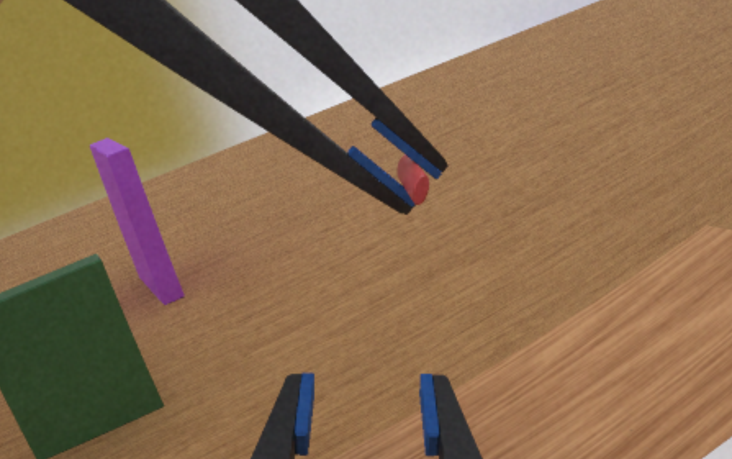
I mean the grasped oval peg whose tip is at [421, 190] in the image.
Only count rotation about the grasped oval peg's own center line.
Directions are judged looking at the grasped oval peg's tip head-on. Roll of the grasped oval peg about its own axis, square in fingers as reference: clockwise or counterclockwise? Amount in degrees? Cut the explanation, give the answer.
25° counterclockwise
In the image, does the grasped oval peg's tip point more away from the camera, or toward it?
Toward
